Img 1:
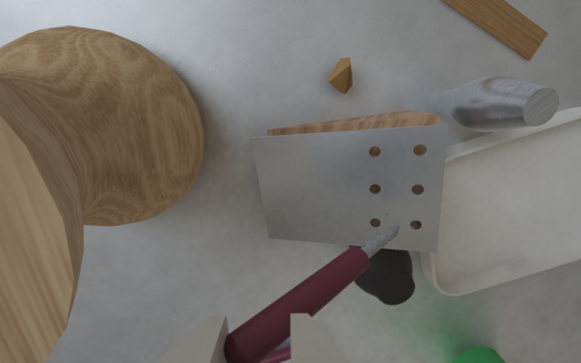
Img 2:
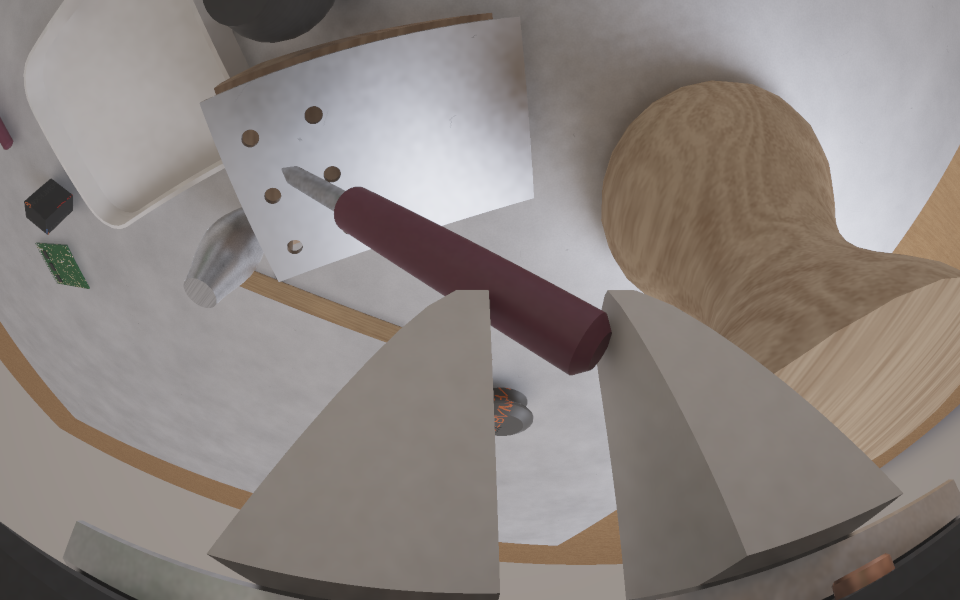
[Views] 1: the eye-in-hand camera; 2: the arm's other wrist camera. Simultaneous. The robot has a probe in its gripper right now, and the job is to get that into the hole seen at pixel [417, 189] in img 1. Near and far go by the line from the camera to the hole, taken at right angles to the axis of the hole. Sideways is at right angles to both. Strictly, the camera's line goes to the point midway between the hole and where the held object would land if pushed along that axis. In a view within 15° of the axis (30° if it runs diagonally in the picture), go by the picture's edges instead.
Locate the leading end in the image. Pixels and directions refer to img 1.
[399, 225]
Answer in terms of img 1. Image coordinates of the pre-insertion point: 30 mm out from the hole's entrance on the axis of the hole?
[425, 216]
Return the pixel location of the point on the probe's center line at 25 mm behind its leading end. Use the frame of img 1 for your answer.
[374, 245]
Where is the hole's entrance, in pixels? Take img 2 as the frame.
[272, 195]
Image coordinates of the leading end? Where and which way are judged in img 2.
[282, 169]
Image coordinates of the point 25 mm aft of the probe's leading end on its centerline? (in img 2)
[324, 192]
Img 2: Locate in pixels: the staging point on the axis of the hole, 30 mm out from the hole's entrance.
[266, 240]
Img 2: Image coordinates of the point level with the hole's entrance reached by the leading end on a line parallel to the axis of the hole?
[285, 151]
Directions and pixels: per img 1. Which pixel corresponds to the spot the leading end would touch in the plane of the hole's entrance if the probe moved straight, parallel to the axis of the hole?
[398, 210]
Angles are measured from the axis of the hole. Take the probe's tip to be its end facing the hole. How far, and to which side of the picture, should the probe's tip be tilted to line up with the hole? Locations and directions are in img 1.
25° to the left
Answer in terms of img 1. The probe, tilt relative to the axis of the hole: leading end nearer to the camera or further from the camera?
further
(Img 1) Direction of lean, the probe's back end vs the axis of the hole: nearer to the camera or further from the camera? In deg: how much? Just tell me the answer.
11° nearer
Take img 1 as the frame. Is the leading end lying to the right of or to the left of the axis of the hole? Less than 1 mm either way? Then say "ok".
left
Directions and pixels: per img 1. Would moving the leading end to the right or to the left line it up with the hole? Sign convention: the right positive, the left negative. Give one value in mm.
11
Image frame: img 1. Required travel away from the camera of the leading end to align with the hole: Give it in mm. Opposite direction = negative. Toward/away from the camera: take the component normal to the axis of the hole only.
-11
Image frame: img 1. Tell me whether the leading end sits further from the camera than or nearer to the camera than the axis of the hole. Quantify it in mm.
11 mm further
